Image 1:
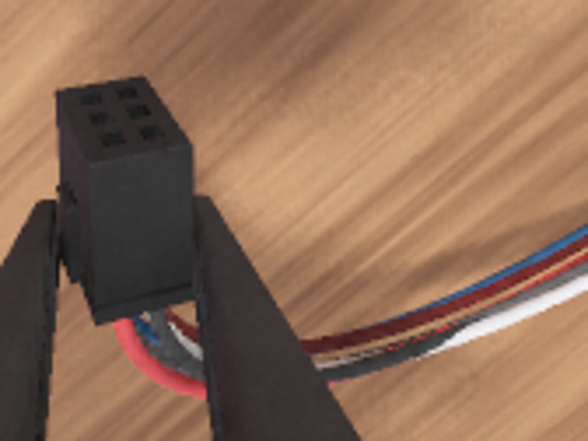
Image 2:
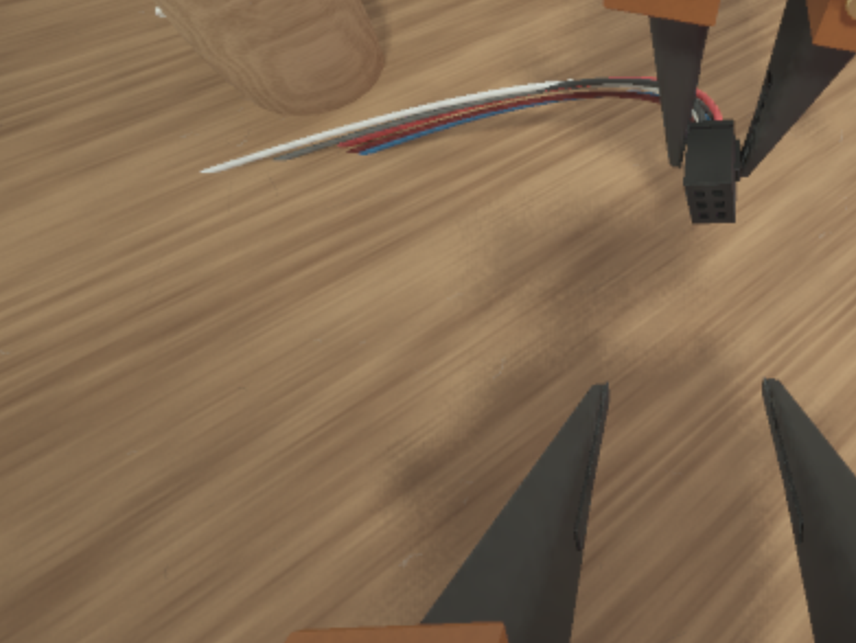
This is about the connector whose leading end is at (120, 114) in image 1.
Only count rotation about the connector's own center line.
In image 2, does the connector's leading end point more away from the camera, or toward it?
toward
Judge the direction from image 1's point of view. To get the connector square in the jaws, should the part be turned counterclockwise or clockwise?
clockwise
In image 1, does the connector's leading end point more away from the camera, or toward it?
toward
